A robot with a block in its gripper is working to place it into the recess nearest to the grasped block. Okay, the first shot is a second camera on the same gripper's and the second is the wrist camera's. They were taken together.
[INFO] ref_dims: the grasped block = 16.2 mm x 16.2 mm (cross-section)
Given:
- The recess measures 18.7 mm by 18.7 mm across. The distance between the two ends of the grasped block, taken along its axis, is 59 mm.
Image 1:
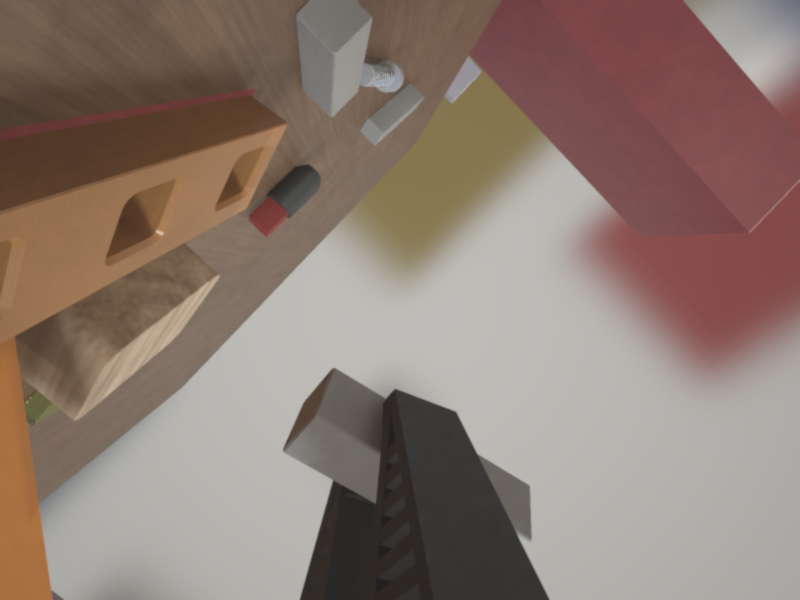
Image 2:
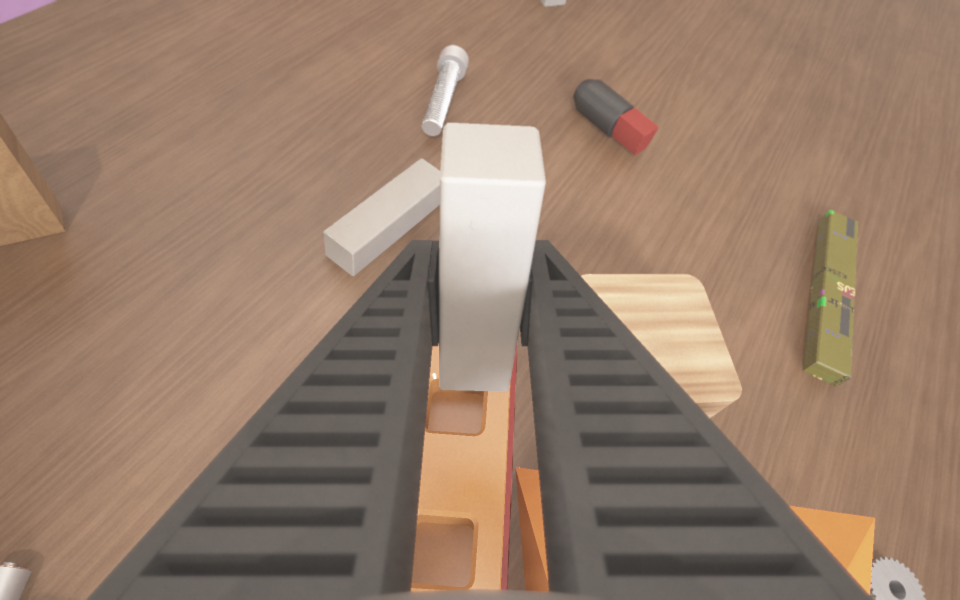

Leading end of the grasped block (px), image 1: (307, 408)
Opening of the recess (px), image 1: (146, 220)
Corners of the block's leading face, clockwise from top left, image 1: (332, 367), (312, 415), (282, 450), (303, 402)
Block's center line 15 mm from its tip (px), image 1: (362, 440)
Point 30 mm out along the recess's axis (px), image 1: (251, 294)
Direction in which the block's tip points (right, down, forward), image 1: [-0.82, -0.54, -0.19]
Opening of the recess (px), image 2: (455, 403)
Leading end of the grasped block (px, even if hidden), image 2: (474, 362)
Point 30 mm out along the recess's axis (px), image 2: (452, 363)
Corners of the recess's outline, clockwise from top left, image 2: (430, 376), (484, 380), (480, 432), (423, 428)
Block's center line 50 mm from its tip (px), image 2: (488, 195)
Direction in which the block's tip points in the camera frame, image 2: [-0.06, 0.66, 0.75]
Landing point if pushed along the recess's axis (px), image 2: (474, 442)
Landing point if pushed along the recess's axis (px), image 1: (98, 263)

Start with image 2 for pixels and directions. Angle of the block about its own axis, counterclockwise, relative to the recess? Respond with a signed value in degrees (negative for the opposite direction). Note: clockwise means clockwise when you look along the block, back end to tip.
4

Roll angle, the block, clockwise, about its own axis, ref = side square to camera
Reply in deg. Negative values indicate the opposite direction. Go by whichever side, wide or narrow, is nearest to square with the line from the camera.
-4

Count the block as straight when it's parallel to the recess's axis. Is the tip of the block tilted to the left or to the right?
The tip is tilted to the left.

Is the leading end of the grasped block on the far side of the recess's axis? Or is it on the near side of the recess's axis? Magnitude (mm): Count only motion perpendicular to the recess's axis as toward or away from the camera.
Near side, 14 mm

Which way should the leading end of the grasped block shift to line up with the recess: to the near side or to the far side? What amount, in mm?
Far side, 14 mm

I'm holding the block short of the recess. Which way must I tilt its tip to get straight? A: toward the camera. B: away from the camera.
B

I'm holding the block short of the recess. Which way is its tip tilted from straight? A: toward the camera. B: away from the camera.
A

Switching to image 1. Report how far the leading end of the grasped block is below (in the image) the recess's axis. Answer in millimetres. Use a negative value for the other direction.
14

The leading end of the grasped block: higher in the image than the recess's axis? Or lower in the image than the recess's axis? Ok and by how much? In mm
Lower, 14 mm
